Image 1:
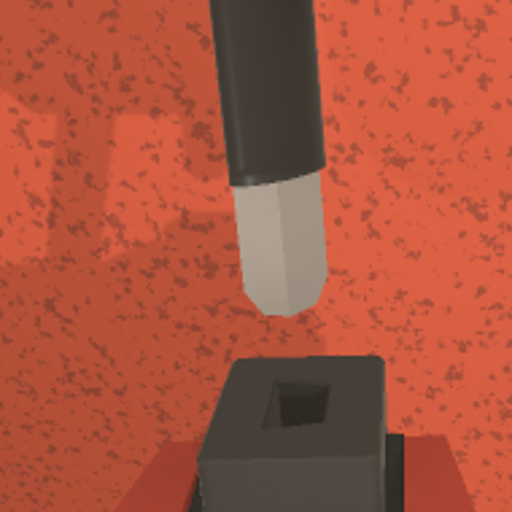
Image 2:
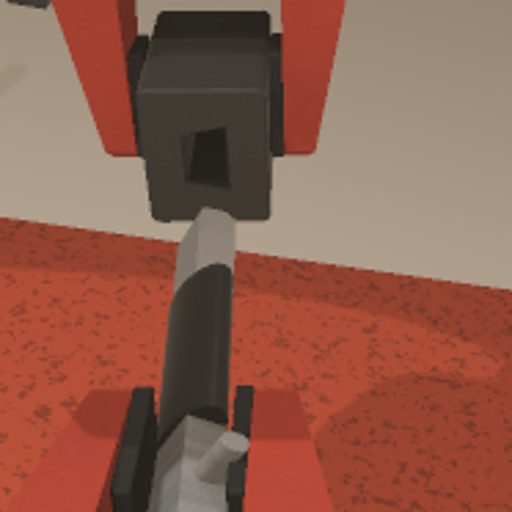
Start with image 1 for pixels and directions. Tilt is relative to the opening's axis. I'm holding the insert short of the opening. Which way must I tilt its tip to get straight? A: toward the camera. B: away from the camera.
B
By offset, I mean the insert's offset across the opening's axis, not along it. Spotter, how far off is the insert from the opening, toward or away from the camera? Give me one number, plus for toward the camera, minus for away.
-4.8 mm
